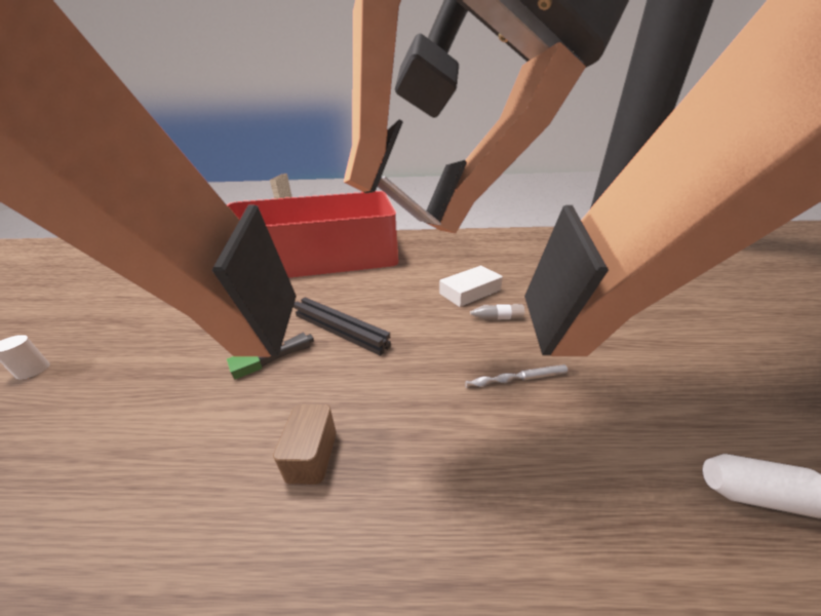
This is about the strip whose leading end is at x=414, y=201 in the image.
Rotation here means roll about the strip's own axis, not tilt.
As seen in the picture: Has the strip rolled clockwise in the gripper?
Yes
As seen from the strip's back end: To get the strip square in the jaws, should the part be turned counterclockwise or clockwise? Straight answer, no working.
Clockwise
